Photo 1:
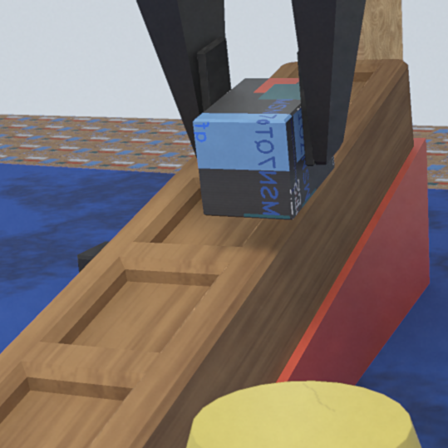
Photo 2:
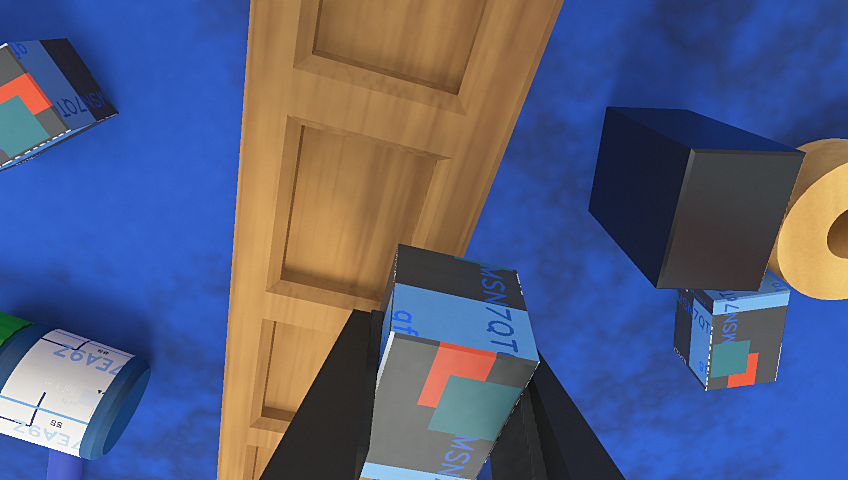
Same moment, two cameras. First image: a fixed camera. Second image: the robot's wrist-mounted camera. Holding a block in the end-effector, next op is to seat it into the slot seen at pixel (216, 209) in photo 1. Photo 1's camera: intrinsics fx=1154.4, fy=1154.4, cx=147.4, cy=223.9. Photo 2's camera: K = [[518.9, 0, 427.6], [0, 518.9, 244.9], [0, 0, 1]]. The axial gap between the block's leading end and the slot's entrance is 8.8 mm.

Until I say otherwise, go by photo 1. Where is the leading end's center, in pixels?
[271, 192]
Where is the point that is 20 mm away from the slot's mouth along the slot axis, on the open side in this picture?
[203, 128]
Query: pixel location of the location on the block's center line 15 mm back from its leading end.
[265, 125]
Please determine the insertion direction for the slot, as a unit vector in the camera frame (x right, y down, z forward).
[0.16, 0.90, 0.40]
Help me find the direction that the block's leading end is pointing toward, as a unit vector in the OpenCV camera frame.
[0.12, 0.92, 0.37]
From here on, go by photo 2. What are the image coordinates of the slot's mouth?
[350, 231]
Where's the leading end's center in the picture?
[433, 324]
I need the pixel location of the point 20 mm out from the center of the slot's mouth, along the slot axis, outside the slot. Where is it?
[329, 308]
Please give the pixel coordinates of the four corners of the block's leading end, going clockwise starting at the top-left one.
[400, 244], [512, 270], [459, 389], [363, 371]
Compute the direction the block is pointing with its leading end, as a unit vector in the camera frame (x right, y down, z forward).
[0.00, -0.54, 0.84]
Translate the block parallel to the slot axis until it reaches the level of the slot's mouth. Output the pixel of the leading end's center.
[434, 291]
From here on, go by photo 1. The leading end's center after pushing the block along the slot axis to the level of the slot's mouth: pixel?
[276, 228]
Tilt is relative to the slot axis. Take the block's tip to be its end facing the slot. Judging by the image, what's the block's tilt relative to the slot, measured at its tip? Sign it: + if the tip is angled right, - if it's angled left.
-2°
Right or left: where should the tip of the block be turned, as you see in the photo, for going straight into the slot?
right
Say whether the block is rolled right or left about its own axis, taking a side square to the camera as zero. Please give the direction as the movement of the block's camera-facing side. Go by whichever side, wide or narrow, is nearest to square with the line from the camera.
left
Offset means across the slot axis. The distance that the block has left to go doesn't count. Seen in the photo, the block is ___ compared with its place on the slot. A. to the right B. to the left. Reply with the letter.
A
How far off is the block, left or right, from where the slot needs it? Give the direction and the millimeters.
13 mm right
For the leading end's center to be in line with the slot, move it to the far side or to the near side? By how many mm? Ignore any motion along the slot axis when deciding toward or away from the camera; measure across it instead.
15 mm to the far side
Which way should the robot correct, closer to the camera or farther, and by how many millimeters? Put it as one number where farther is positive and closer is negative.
+15 mm
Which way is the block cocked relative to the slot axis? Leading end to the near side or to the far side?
near side
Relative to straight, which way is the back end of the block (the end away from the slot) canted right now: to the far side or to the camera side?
Far side
